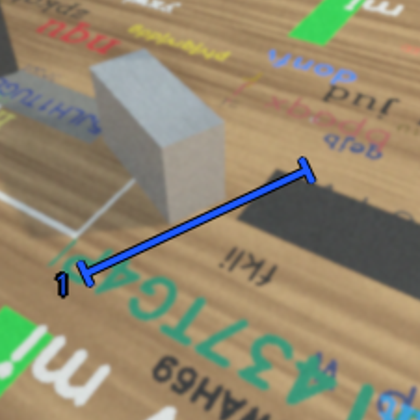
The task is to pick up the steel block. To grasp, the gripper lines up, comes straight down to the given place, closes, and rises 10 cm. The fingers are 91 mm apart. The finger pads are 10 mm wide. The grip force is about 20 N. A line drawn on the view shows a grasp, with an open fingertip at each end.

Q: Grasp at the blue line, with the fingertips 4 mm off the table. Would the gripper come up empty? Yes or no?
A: Yes
